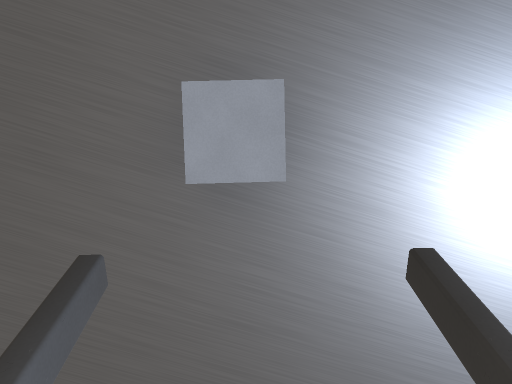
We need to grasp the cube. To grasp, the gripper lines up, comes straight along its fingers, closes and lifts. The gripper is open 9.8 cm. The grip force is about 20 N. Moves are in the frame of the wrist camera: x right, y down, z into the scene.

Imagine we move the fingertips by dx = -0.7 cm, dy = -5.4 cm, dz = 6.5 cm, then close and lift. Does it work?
Yes.

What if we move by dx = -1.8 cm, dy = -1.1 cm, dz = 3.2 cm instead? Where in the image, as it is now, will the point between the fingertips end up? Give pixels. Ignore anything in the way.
(212, 225)
